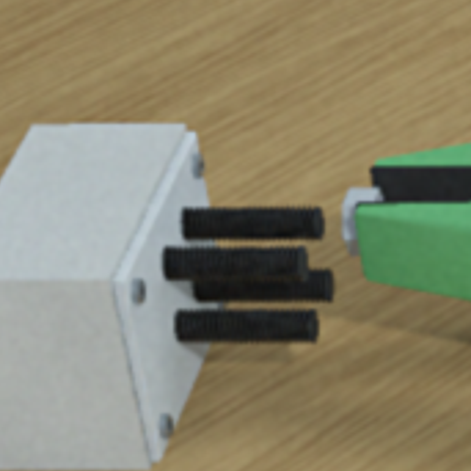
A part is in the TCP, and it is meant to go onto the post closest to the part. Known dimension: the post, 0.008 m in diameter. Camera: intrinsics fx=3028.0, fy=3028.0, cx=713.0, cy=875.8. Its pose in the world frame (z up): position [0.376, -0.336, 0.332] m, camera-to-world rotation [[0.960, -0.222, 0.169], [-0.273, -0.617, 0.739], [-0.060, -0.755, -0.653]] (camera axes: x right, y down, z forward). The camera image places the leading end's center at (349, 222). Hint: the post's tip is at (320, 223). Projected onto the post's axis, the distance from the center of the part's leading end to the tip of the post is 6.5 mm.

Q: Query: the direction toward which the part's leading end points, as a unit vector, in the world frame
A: [-0.93, 0.37, 0.00]
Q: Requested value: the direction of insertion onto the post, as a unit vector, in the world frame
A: [-0.93, 0.37, 0.00]
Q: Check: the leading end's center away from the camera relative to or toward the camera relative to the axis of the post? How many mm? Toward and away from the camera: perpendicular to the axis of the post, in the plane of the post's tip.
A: Can't tell exactly from this view: probably between 8 mm toward and 3 mm away. A closer look or another angle would help.
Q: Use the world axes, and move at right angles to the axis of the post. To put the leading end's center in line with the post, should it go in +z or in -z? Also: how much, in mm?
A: 0 mm
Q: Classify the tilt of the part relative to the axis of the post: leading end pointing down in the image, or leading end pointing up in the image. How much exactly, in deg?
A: 0.0°
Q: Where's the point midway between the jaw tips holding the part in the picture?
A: (368, 219)
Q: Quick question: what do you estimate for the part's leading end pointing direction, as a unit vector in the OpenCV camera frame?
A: [-0.99, -0.02, 0.12]
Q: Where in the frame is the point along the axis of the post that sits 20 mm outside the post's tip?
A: (409, 223)
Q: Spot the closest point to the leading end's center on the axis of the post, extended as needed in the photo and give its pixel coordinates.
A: (349, 223)
